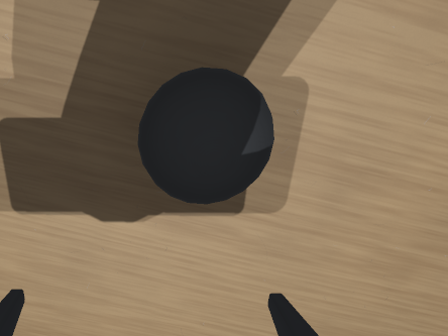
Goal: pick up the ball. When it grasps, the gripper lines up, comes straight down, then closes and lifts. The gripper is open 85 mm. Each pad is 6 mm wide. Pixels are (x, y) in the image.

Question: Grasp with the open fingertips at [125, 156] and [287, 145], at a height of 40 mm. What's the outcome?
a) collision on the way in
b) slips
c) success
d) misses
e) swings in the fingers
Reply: c
